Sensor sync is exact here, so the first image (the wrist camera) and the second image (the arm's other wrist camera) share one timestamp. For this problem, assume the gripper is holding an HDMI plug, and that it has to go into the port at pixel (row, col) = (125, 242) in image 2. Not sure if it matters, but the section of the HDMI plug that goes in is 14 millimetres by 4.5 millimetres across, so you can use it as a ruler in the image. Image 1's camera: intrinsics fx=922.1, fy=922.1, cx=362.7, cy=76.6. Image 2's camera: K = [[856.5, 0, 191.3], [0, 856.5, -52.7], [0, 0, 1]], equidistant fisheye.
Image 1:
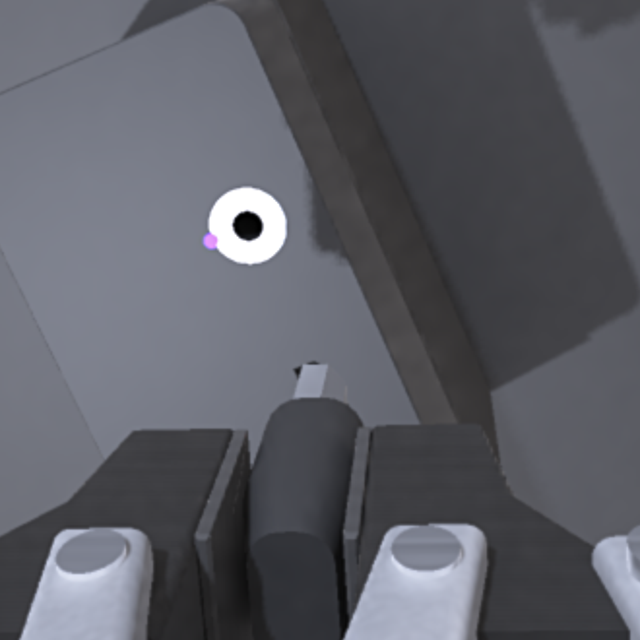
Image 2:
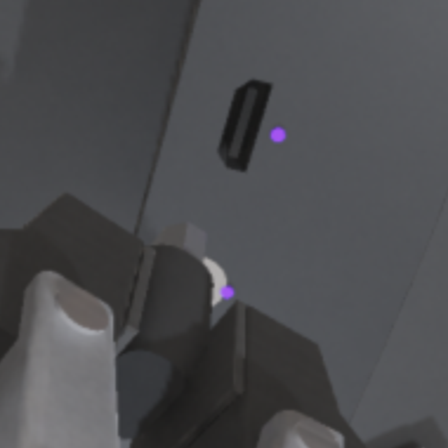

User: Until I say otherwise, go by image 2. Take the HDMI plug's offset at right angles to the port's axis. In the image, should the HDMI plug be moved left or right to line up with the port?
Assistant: Right

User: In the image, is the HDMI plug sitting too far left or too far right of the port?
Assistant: Left

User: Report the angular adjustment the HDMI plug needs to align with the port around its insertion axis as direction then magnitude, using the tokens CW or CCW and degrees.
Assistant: CCW 19.7

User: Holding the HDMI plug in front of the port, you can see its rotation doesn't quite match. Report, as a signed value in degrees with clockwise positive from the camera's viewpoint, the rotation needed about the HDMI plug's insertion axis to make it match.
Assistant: -19.7 degrees

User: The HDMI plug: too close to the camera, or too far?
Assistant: Too far
